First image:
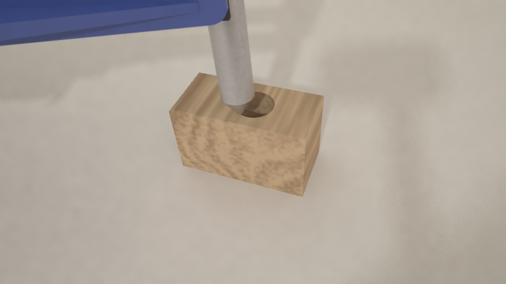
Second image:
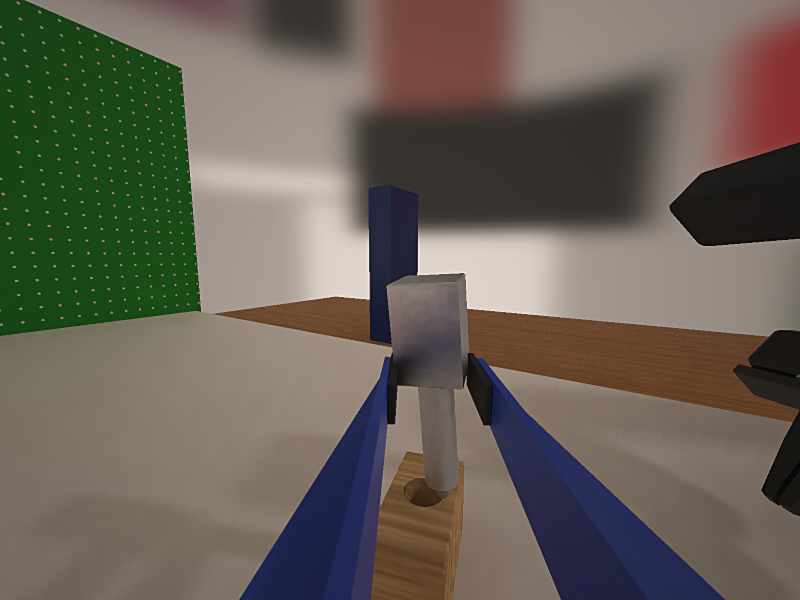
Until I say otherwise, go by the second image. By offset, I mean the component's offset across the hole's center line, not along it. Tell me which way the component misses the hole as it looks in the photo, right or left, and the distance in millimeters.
Right, 7.8 millimeters
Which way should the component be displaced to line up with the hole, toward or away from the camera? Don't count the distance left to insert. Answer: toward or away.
away
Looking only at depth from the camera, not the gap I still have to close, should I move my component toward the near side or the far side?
Toward the far side.
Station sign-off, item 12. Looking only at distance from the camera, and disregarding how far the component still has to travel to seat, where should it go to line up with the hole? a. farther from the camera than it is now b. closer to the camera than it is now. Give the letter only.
a
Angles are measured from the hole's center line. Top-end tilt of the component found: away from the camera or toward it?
The top end is tilted 3° toward the camera.
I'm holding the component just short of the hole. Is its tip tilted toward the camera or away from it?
Away from the camera.
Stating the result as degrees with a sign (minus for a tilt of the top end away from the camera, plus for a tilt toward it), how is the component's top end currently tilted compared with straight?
+3°
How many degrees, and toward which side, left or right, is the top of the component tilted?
4 degrees, left
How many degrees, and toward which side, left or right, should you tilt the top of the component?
4 degrees, right
